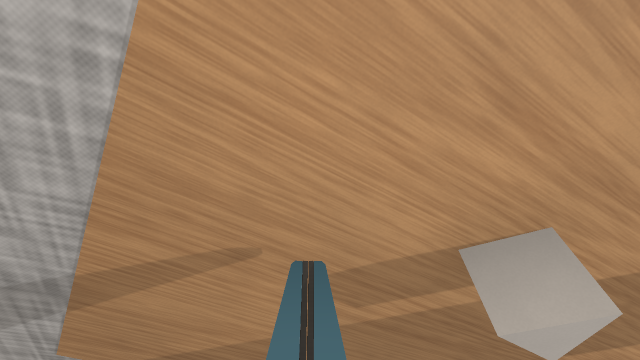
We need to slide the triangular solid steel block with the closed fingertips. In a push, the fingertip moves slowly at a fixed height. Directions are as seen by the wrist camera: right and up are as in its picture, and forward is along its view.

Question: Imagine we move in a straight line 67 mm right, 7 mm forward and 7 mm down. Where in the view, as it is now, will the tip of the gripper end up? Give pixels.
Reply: (492, 278)

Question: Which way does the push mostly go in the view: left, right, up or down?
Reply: right

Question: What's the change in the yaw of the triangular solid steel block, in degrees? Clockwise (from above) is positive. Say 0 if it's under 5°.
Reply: 0
